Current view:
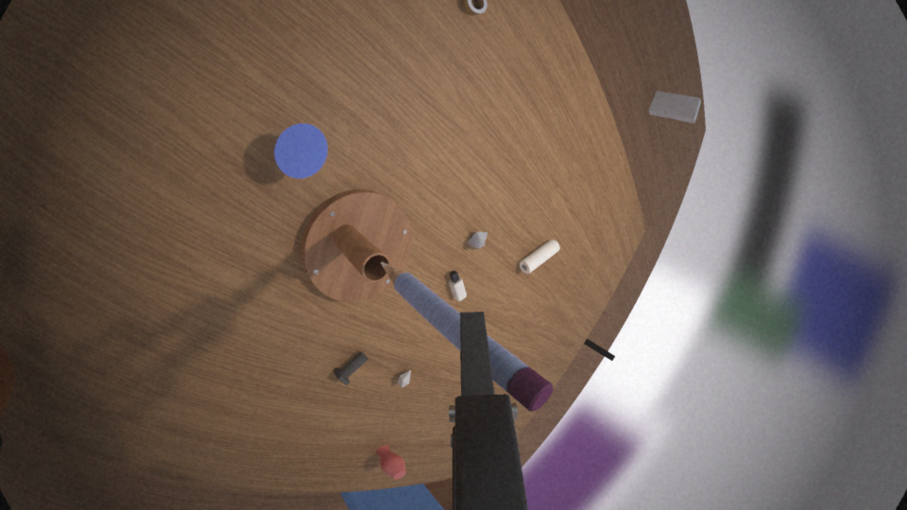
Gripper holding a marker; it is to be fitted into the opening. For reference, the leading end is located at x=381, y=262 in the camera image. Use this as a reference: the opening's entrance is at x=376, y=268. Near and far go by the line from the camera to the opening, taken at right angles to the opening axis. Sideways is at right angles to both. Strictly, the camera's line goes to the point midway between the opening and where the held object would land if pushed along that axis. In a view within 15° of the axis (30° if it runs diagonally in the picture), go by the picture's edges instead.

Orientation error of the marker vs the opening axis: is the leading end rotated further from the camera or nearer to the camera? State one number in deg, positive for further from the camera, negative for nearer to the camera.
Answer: 0
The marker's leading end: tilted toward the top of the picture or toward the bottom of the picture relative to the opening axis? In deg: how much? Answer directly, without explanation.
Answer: 0°
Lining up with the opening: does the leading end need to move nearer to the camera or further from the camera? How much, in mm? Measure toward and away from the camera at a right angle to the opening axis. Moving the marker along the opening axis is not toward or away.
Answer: 5.3 mm further
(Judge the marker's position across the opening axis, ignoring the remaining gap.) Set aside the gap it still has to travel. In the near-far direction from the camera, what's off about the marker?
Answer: It's too near the camera.
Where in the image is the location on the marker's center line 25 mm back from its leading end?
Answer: x=399, y=278
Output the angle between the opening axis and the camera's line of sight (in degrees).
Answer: 34
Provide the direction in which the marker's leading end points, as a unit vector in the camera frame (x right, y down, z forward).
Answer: [-0.59, -0.36, 0.72]
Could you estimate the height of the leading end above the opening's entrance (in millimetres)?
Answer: 8.1
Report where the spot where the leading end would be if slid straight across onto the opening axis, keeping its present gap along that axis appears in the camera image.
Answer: x=381, y=272
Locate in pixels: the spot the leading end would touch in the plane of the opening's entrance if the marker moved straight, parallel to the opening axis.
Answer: x=376, y=258
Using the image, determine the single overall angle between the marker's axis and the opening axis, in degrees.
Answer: 0
